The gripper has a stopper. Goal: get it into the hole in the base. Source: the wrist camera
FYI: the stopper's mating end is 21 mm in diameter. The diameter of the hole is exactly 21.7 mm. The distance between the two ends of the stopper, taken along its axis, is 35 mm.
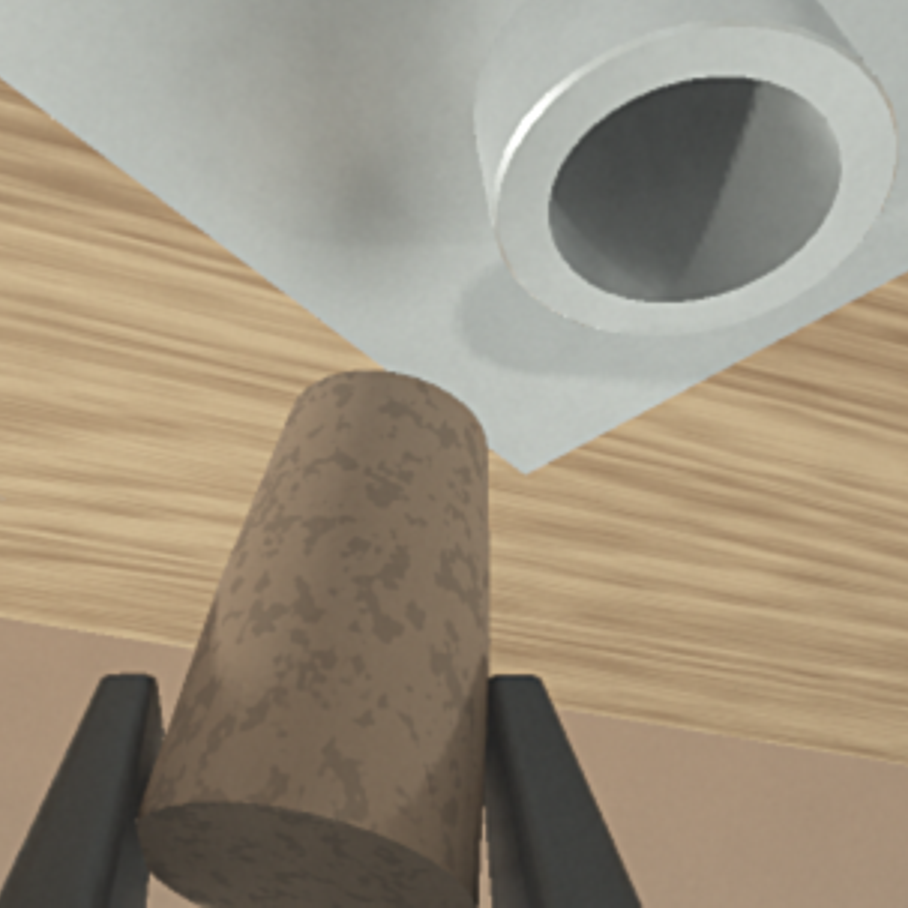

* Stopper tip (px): (387, 439)
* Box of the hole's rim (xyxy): [548, 76, 841, 302]
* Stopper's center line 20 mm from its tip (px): (345, 654)
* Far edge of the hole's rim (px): (698, 299)
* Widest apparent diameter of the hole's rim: 301 px
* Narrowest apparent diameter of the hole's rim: 215 px
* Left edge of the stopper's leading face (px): (293, 440)
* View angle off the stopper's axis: 52.1°
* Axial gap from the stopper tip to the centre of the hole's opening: 2 mm
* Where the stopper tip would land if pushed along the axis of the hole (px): (386, 422)

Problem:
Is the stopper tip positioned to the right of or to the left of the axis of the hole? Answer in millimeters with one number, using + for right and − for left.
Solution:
-28

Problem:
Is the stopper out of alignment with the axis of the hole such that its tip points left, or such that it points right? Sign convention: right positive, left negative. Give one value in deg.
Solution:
11.0

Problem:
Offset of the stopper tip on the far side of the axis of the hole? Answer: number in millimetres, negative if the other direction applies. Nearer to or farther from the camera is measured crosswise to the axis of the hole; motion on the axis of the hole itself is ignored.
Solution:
19

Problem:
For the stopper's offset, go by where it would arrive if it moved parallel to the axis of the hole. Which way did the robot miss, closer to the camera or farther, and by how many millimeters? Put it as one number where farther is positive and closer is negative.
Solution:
+19 mm
